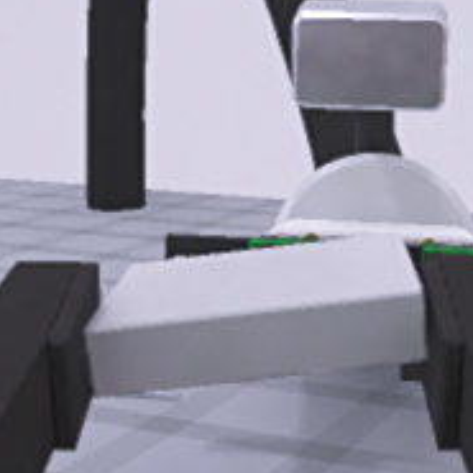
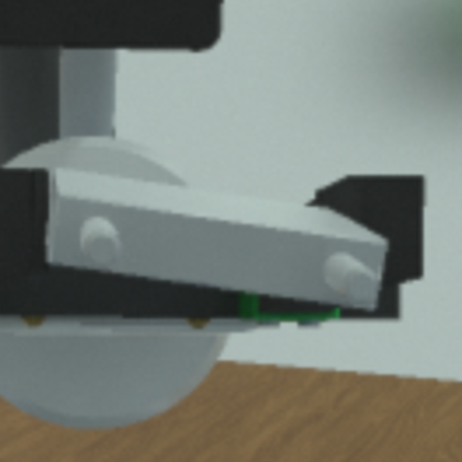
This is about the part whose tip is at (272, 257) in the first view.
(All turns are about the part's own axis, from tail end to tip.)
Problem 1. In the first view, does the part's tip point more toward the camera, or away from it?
away
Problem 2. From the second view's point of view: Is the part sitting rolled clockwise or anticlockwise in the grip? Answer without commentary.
clockwise
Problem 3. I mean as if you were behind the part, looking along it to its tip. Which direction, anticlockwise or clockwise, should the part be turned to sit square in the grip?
clockwise
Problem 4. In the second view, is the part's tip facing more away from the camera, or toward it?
toward
